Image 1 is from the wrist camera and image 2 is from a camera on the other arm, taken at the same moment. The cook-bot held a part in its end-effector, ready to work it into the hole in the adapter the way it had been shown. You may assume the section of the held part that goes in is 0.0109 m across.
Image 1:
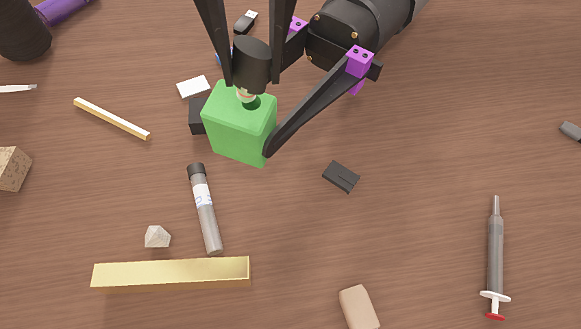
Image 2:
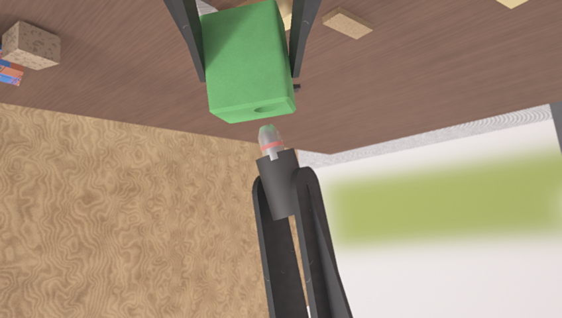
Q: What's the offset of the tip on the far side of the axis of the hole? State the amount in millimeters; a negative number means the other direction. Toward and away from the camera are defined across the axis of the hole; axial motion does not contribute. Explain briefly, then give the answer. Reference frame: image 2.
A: Image 2: tip at (266, 126), hole at (265, 109)
Image 1: tip at (245, 98), hole at (251, 102)
Let g be the gap along the axis, d the offset away from image 2's camera, and s the offset to the right in image 2
s ≈ -1.0 mm
In image 2 it looks 8.3 mm out along the axis: 0.97 g + 0.24 d = 8.3
In image 1 it looks 2.6 mm out along the axis: 0.56 g - 0.65 d - 0.52 s = 2.6
Solving: g = 7.7 mm, d = 3.4 mm
Answer: 3.4

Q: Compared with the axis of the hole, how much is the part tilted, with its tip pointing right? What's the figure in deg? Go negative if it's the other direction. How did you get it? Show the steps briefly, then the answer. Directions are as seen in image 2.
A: Tip at (266, 126)
30 mm back along its center line: (284, 186)
If it were straight, that would be at (274, 188)
The difference has a component of 10.4 px right
At about 2.11 px/mm, that's 10.4 / 2.11 = 4.9 mm
Its back end leans asin(4.9 / 30) = 9° that way, so its tip points left
Answer: -9

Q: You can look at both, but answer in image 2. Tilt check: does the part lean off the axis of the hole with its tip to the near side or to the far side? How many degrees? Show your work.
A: If it were straight, the part would be seen about 79° from end-on
It's seen about 77° from end-on
Its back end leans 79 - 77 = 2° to the near side, so its tip points to the far side
Answer: Far side, 2 deg
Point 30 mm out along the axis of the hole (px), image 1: (247, 68)
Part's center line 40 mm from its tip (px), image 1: (252, 52)
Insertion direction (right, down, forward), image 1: [-0.04, 0.40, 0.91]
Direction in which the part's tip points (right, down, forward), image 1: [-0.20, 0.35, 0.92]
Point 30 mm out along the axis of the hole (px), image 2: (273, 171)
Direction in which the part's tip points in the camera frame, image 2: [-0.29, -0.95, 0.12]
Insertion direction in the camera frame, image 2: [-0.13, -0.99, 0.09]
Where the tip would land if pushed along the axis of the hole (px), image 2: (264, 111)
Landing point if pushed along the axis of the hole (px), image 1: (246, 105)
